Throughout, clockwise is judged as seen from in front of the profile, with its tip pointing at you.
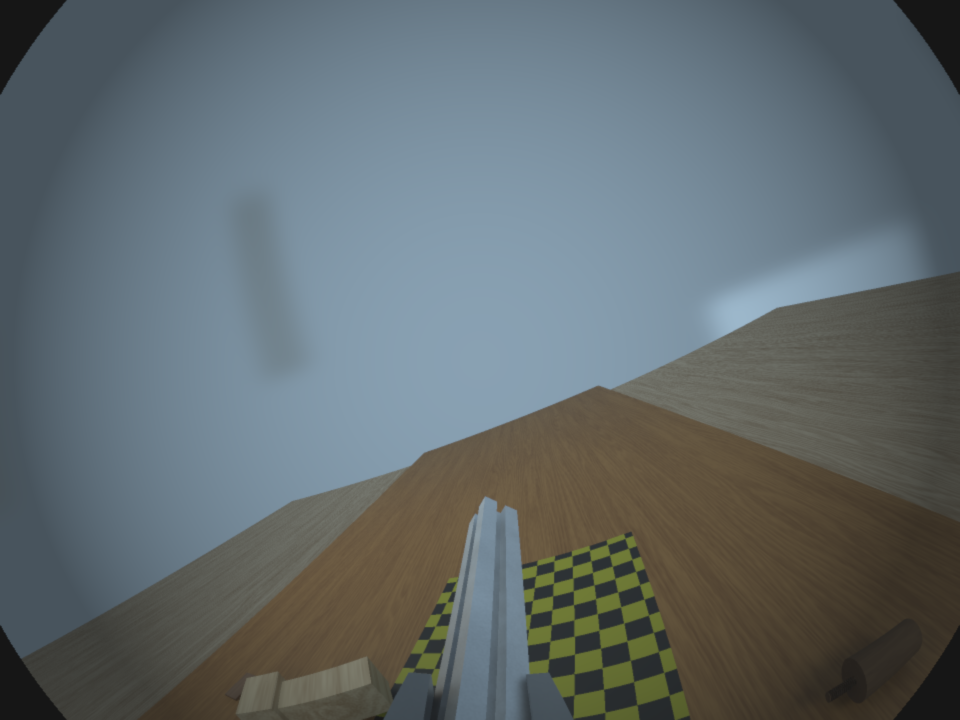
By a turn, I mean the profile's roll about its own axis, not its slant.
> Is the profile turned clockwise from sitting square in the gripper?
No
